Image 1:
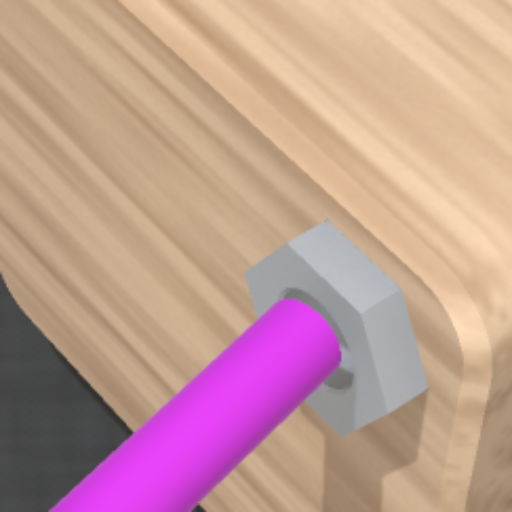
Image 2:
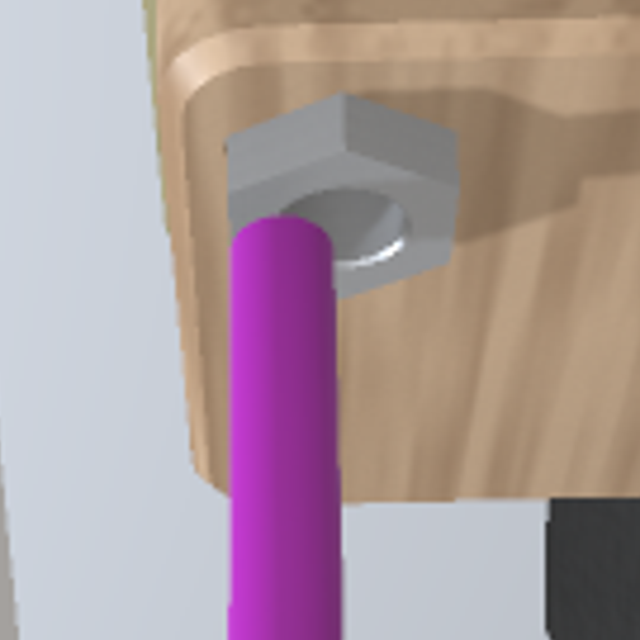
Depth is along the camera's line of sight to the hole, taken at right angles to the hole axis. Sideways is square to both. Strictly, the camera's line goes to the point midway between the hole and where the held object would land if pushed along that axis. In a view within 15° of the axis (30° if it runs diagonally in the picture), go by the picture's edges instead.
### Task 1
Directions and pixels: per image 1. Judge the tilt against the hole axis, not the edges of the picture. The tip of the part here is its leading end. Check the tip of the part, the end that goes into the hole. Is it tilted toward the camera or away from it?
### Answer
Away from it

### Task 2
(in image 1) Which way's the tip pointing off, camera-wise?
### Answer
Away from the camera.

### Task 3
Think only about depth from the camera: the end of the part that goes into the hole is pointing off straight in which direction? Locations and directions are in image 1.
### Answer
Away from the camera

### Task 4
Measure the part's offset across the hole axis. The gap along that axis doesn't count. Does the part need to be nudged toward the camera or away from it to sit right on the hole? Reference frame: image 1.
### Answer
Away from it

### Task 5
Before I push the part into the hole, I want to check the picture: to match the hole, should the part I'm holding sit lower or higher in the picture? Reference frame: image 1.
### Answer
lower

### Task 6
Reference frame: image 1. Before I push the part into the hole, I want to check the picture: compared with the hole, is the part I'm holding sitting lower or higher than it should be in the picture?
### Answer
higher

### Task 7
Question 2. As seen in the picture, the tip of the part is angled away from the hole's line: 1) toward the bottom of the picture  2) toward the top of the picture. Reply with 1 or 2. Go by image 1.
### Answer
2

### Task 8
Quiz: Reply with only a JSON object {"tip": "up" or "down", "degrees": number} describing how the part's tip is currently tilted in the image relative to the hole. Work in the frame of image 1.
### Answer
{"tip": "up", "degrees": 10}

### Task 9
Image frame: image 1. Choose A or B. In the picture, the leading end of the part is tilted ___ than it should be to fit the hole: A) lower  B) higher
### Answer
B
